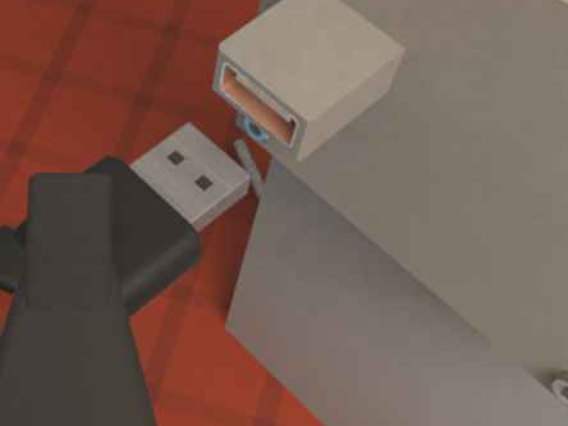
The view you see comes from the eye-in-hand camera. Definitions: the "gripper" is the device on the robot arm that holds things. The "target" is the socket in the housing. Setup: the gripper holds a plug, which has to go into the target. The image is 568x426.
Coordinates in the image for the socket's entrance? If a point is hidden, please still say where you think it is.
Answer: (257, 104)
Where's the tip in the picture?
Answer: (218, 156)
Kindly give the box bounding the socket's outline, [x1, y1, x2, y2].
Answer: [220, 63, 297, 146]
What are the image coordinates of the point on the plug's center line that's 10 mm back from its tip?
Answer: (165, 197)
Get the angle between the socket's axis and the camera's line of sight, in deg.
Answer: 58°
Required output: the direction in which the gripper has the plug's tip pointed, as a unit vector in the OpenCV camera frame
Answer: [0.75, -0.57, 0.34]
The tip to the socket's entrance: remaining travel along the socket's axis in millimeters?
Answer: 5.0 mm
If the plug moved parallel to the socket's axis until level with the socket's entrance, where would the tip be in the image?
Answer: (243, 137)
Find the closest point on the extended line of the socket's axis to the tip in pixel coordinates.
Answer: (230, 124)
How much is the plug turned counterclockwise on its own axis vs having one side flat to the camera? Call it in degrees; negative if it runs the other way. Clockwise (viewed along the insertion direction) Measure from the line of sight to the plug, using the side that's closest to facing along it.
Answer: 23
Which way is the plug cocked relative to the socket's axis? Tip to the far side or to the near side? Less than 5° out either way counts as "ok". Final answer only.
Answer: ok
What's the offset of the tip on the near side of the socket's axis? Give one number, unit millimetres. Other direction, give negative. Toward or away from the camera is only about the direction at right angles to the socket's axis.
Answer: -7.9
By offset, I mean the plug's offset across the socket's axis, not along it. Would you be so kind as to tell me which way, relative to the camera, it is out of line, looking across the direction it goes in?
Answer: Away from the camera
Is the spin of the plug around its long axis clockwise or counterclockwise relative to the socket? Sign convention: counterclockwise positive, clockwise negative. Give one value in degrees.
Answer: 0
